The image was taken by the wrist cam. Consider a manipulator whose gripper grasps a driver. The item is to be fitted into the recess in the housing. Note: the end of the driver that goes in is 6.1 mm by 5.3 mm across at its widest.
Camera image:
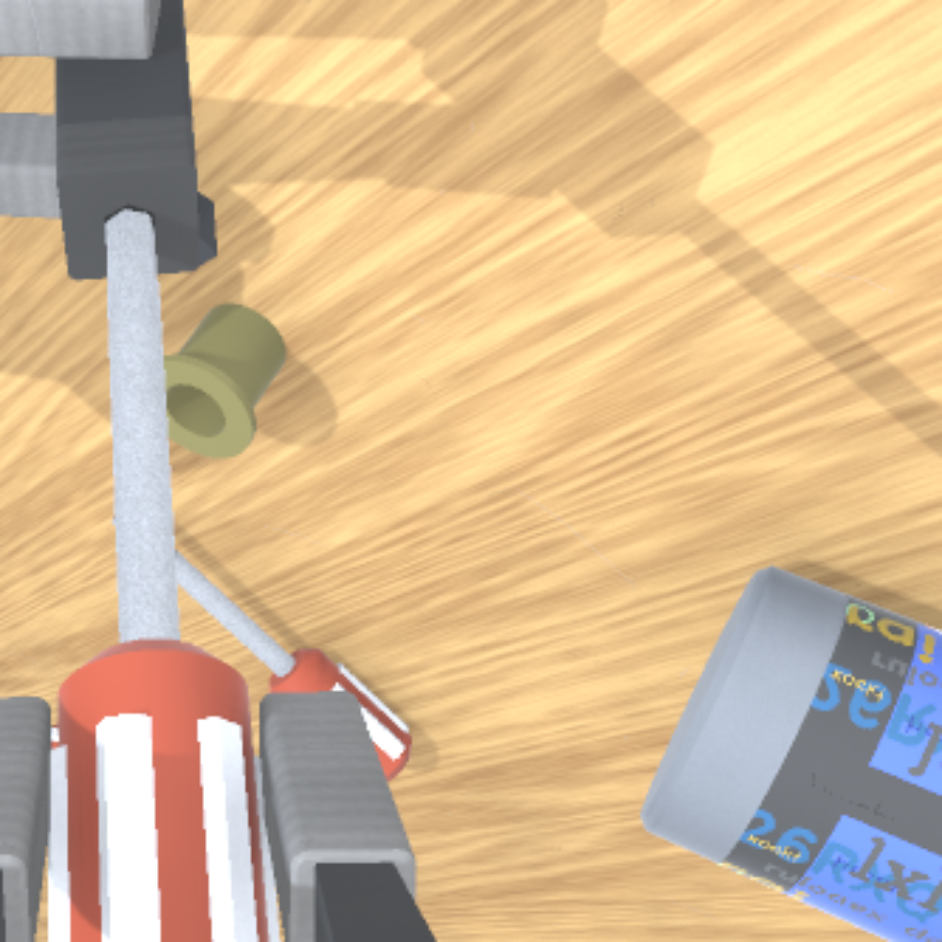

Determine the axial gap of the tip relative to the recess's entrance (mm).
0.2 mm
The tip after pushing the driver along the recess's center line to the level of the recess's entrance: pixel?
x=130, y=224
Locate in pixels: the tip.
x=130, y=225
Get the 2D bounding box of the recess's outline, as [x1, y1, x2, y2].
[104, 205, 155, 245]
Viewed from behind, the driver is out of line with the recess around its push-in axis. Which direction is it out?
Counterclockwise
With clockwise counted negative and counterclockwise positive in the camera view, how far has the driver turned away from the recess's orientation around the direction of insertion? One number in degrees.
+9°
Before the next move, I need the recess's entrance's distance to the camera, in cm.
19.2 cm
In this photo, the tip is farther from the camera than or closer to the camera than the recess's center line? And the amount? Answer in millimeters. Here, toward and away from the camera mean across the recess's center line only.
closer, 0.2 mm
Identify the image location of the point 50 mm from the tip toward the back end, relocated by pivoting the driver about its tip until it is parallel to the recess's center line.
x=147, y=576
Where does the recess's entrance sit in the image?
x=130, y=225
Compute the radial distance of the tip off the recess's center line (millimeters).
0.2 mm
